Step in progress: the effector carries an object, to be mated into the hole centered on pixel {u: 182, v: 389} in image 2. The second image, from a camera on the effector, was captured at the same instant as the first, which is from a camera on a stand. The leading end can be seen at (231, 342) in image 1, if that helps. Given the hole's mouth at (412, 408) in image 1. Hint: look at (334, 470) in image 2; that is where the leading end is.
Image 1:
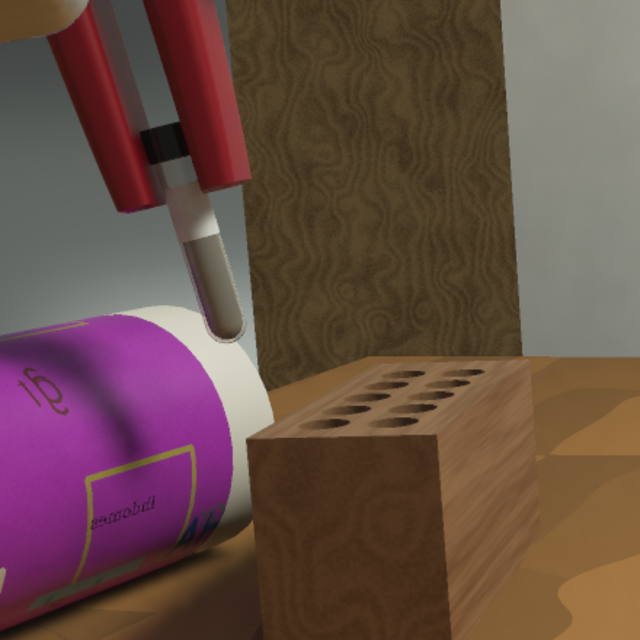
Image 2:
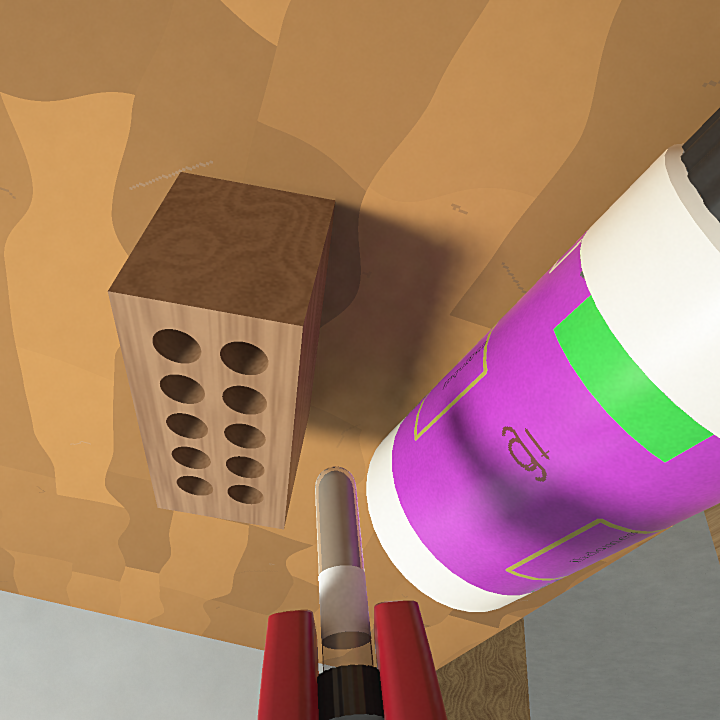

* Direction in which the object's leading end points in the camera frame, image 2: [-0.09, -0.72, 0.69]
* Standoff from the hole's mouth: 1.52 cm
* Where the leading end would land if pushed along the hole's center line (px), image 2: (344, 411)
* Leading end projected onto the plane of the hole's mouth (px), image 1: (238, 415)
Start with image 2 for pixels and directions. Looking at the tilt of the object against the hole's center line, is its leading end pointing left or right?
Left
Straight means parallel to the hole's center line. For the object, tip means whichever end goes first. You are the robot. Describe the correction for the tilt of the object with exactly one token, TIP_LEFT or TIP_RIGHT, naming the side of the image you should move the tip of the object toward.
TIP_RIGHT
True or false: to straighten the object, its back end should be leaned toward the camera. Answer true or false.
false
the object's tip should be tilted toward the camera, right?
yes
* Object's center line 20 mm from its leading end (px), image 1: (202, 248)
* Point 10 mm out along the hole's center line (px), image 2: (167, 425)
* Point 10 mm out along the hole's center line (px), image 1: (409, 360)
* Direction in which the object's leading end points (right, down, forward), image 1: [0.25, 0.95, 0.17]
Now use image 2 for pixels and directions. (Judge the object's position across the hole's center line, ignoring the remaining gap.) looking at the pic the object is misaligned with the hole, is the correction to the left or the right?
to the left
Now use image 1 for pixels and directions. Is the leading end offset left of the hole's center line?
Yes
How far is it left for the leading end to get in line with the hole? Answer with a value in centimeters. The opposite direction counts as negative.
-3.51
